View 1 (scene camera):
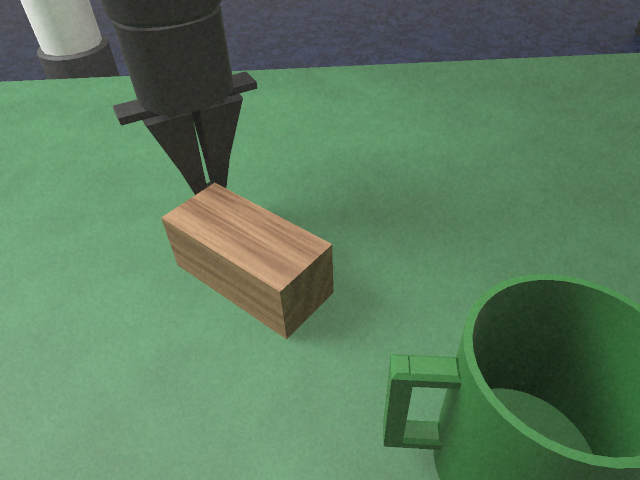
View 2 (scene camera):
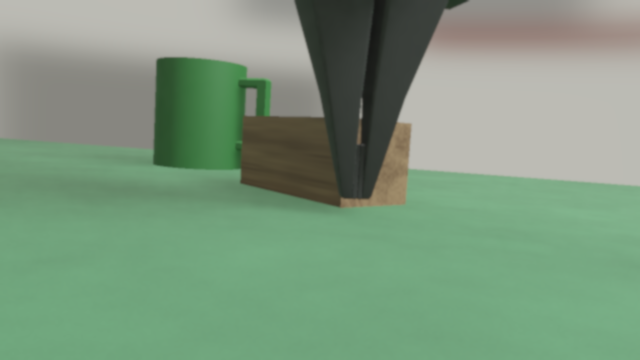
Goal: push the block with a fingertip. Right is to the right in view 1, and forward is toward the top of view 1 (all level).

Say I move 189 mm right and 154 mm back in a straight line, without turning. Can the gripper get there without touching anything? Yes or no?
No
